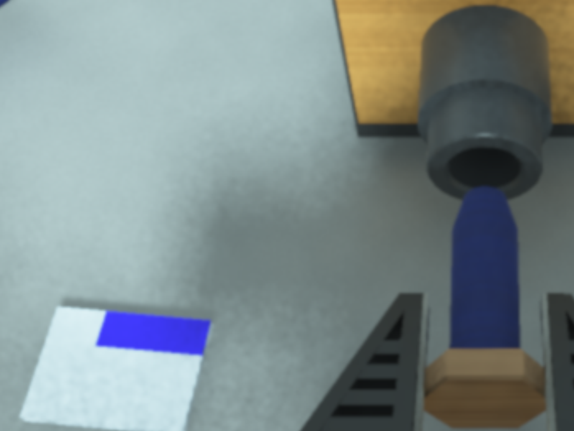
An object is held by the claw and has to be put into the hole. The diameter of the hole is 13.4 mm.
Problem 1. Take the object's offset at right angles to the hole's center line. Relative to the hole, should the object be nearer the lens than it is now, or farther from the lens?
Farther
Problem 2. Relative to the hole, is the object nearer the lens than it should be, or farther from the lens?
Nearer
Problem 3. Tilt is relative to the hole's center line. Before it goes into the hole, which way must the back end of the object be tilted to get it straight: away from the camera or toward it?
The back end must be tilted 2° away from the camera.
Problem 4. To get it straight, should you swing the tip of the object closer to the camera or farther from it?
closer
